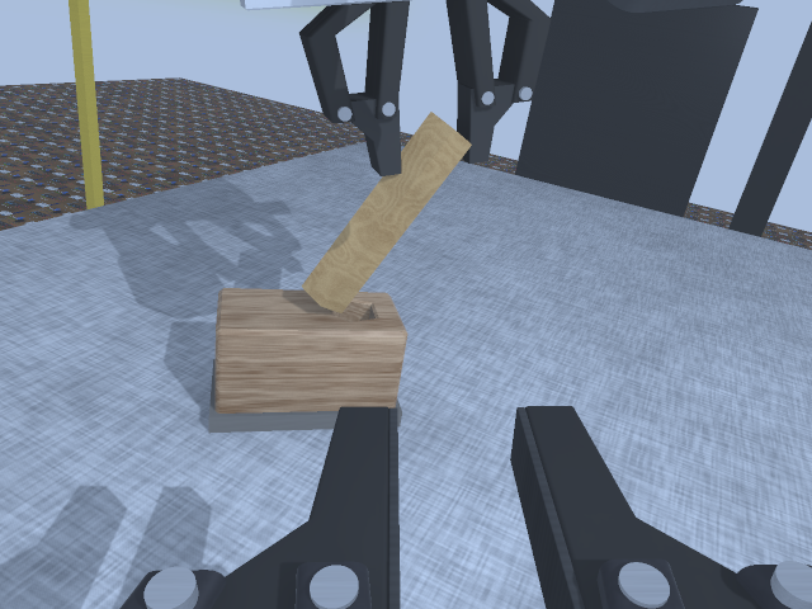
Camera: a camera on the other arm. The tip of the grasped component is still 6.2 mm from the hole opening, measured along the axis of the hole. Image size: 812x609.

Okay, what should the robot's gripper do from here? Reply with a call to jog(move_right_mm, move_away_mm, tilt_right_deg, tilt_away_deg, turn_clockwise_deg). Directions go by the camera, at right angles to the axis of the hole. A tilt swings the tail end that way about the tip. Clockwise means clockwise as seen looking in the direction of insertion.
jog(13.0, 4.6, -30, -7, 6)
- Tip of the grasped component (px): [322, 297]
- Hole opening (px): [353, 309]
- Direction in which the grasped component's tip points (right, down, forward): [-0.61, 0.76, 0.23]
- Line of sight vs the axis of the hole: 62.7 degrees
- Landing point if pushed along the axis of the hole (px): [320, 311]
